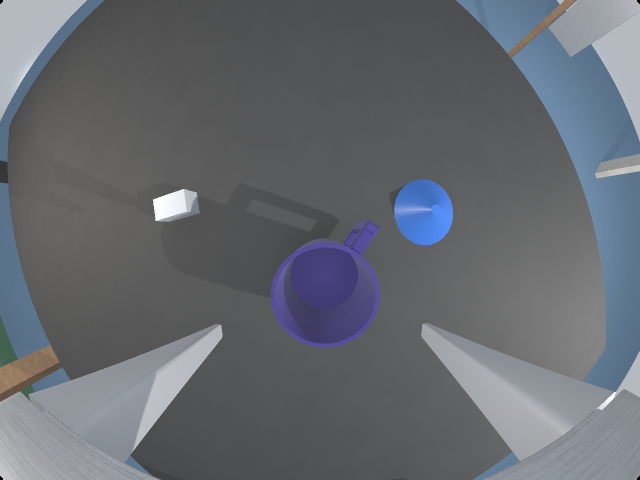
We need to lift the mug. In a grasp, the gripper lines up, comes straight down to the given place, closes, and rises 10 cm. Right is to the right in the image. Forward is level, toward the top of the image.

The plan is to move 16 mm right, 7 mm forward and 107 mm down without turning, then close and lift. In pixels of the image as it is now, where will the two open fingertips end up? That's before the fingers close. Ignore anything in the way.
(281, 280) and (394, 278)

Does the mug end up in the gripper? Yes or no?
No

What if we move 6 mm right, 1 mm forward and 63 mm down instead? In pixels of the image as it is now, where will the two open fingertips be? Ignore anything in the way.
(260, 298) and (398, 297)

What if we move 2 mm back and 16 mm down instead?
(232, 323) and (411, 323)

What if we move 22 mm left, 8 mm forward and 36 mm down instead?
(211, 296) and (369, 298)

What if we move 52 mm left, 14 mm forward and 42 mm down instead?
(178, 283) and (322, 288)
